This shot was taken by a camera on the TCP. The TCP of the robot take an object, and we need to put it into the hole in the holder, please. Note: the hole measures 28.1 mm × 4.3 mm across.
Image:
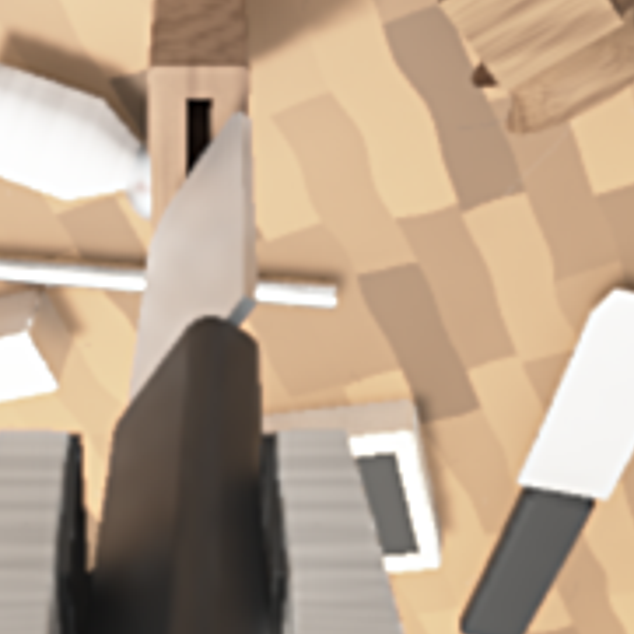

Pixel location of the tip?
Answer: (201, 163)
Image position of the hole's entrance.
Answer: (198, 173)
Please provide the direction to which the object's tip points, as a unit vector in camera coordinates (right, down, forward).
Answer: [0.05, -0.48, 0.88]
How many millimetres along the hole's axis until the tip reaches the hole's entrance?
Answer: 1.8 mm
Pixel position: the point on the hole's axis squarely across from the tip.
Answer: (198, 180)
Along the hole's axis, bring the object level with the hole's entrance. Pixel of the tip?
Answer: (201, 156)
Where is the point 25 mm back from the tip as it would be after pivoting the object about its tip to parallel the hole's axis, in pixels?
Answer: (200, 260)
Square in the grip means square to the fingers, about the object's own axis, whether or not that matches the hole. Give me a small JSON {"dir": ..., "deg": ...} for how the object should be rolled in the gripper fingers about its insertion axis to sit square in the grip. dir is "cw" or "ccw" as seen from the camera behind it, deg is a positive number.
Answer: {"dir": "ccw", "deg": 32}
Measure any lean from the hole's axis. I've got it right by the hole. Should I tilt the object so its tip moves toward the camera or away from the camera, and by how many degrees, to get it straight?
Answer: Tip toward the camera, 12°
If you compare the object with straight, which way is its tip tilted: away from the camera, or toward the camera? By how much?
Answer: Away from the camera, 12 degrees
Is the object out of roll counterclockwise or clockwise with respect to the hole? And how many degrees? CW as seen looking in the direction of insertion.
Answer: clockwise, 33 degrees
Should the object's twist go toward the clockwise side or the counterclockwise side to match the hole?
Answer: counterclockwise
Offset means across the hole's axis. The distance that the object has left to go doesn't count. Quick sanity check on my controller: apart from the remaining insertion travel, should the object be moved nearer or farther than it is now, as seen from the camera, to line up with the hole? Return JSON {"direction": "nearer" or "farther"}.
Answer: {"direction": "farther"}
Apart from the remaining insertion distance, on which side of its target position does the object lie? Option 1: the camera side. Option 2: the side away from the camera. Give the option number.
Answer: 1
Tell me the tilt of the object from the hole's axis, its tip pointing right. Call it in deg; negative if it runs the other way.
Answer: 1
